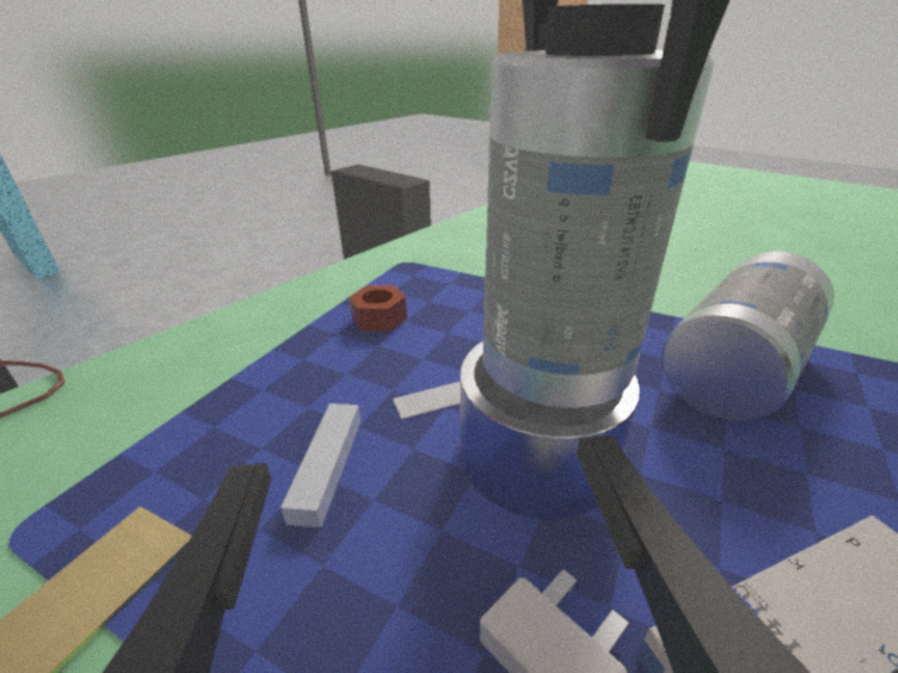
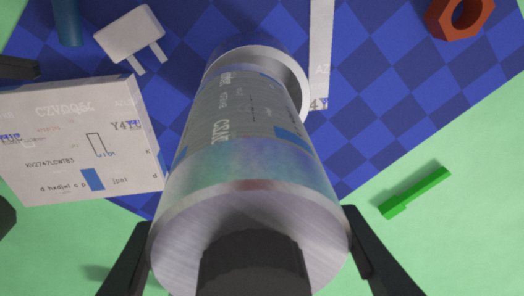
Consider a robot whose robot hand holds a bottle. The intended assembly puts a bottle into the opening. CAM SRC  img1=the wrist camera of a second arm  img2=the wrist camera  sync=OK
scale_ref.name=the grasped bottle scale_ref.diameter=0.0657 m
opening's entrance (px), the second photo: (255, 104)
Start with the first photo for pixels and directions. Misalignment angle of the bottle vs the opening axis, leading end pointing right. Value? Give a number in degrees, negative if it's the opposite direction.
0
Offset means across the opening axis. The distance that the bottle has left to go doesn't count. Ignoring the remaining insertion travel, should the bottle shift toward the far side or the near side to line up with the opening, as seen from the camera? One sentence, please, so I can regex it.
It should shift toward the far side.
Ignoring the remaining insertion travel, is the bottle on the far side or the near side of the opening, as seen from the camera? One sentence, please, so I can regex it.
It is on the near side.
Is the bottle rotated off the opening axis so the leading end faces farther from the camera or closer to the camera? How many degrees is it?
0°
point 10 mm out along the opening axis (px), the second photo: (256, 109)
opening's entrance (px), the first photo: (547, 374)
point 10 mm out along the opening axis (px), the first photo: (549, 357)
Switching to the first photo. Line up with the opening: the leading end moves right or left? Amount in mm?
3.2 mm left
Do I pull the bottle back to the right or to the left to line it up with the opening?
left
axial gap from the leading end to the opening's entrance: 15.0 mm
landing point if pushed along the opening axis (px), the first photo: (552, 387)
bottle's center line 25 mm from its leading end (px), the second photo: (244, 127)
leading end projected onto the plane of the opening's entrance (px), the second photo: (242, 101)
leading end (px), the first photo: (556, 361)
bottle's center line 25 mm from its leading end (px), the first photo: (562, 312)
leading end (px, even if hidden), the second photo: (243, 110)
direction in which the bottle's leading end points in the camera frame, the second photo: [-0.08, -0.53, 0.84]
